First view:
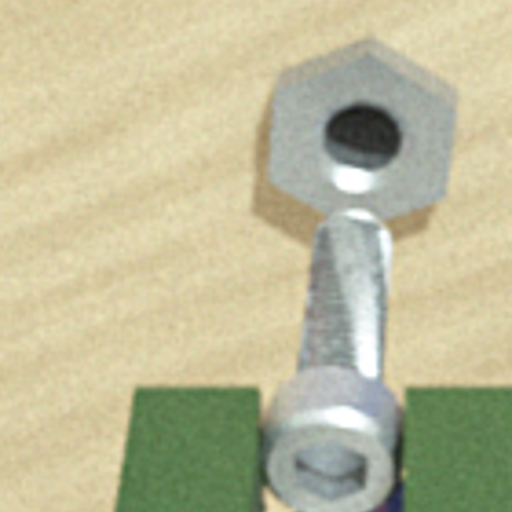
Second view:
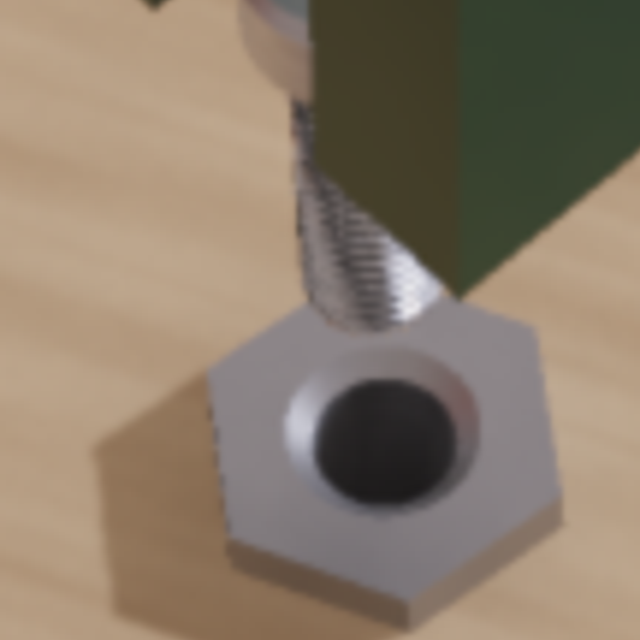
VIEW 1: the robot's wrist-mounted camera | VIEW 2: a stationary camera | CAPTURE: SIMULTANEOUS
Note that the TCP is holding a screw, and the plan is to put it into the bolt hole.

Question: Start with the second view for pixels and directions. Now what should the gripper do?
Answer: It's lined up and straight, so slide it straight in.

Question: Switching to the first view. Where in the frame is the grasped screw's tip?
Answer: (352, 242)

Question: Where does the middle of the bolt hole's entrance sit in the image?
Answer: (361, 145)

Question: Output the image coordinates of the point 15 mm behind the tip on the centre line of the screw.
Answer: (340, 366)

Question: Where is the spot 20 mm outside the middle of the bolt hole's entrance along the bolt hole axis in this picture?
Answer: (347, 292)

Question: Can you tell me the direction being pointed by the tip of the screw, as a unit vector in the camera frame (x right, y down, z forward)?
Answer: [0.04, -0.58, 0.81]

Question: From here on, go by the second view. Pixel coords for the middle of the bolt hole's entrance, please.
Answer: (383, 431)

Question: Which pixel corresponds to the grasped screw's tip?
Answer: (372, 277)

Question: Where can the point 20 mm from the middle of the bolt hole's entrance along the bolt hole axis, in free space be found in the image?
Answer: (369, 196)

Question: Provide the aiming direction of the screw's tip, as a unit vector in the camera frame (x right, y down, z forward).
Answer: [0.01, 0.54, 0.84]

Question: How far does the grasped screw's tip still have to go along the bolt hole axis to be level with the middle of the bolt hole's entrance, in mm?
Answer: 13.5 mm

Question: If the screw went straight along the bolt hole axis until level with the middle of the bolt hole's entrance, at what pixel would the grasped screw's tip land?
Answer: (381, 433)

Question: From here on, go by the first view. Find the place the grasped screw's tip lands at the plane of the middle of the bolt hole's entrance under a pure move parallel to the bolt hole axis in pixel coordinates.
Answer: (362, 146)
